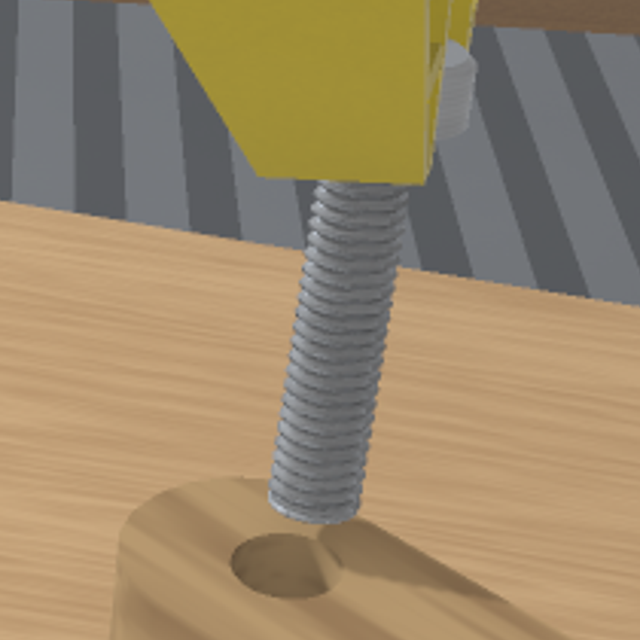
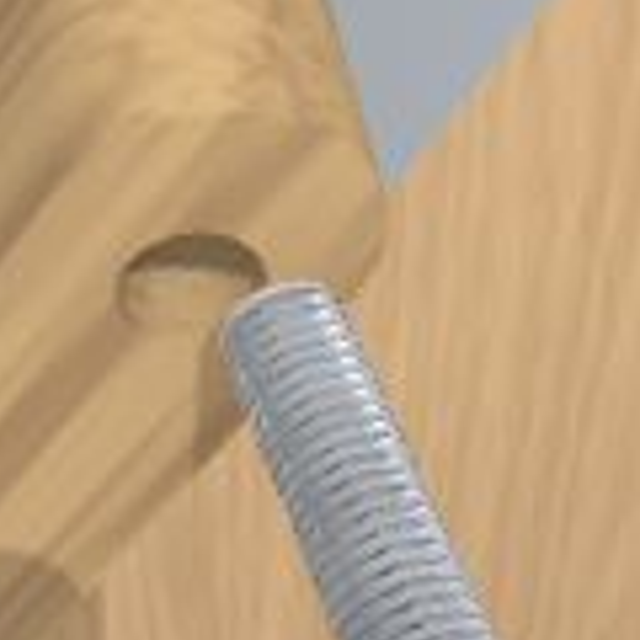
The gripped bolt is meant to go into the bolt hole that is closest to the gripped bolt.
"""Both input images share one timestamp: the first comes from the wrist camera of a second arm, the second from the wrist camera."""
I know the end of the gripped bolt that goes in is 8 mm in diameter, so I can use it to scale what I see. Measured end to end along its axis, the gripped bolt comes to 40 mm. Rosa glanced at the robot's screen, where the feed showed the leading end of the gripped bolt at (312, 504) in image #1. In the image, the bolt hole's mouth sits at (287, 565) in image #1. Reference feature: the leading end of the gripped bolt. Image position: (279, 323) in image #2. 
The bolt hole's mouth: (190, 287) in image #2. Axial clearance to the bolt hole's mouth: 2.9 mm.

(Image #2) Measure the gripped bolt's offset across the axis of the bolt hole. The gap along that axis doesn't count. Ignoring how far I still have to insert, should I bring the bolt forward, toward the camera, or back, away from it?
I should bring it forward.
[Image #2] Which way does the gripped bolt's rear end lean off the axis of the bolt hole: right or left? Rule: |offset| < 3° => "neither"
right
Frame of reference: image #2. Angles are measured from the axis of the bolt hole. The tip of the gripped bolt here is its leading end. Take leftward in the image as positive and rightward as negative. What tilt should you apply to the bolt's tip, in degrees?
-8.2°
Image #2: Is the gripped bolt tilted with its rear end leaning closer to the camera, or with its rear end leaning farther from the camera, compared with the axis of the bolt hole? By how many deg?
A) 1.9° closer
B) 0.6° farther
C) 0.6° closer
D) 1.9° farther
D
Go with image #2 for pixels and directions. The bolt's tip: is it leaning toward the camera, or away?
toward
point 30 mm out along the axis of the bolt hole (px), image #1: (327, 241)
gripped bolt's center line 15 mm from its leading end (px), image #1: (339, 337)
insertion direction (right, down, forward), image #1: [-0.14, 0.92, 0.35]
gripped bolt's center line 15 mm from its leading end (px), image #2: (360, 510)
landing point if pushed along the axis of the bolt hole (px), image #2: (271, 289)
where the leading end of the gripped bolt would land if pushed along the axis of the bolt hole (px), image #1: (309, 534)
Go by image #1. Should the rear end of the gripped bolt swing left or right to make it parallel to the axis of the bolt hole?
left
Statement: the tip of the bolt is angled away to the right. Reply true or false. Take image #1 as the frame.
false
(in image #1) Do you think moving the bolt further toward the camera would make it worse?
No
